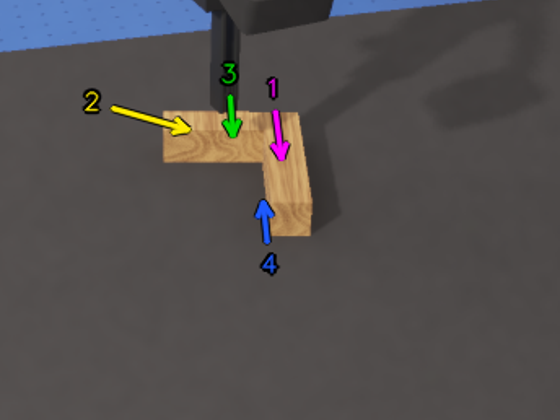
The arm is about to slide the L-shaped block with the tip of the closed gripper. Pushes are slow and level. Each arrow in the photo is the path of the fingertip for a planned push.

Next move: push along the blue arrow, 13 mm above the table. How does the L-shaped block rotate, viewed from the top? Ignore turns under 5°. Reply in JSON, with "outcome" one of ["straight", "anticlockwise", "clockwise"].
{"outcome": "straight"}
